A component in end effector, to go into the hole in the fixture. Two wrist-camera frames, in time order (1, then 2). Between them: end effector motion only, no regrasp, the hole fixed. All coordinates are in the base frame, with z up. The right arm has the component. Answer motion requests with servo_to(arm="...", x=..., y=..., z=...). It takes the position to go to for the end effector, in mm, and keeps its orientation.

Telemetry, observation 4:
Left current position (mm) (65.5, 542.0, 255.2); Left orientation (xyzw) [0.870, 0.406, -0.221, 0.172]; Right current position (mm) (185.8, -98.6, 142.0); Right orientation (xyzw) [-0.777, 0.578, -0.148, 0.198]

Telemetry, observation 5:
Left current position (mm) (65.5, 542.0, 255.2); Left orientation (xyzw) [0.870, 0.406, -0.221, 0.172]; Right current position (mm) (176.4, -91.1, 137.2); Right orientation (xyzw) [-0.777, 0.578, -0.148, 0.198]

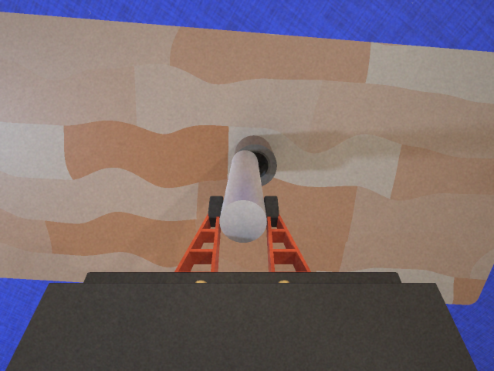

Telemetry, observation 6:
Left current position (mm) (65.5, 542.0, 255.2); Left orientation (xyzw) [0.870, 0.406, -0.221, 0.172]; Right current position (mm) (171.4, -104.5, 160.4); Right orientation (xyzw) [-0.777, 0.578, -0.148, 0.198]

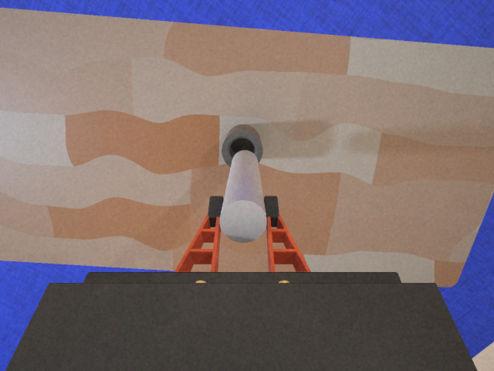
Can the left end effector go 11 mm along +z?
servo_to(arm="left", x=65.5, y=542.0, z=266.2)
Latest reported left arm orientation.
[0.870, 0.406, -0.221, 0.172]
